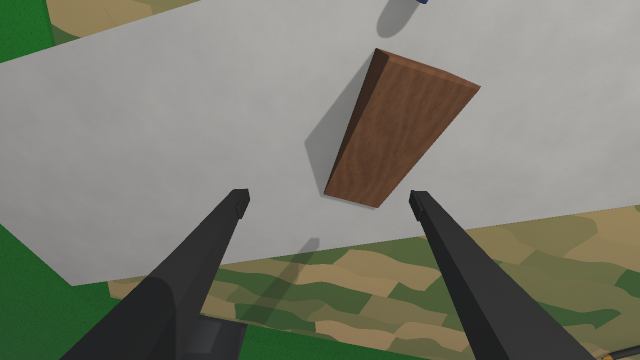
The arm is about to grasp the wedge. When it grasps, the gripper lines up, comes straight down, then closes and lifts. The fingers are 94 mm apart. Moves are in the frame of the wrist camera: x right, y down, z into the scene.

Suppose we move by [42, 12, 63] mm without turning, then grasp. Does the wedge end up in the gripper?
No.

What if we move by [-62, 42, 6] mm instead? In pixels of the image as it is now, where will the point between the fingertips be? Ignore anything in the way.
[226, 262]

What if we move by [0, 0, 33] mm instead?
[327, 192]

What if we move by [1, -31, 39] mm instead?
[328, 149]

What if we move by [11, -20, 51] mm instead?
[340, 165]

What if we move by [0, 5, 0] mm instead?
[328, 203]

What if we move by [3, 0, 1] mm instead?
[334, 195]

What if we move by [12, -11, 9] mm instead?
[347, 175]

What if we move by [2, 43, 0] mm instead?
[332, 268]
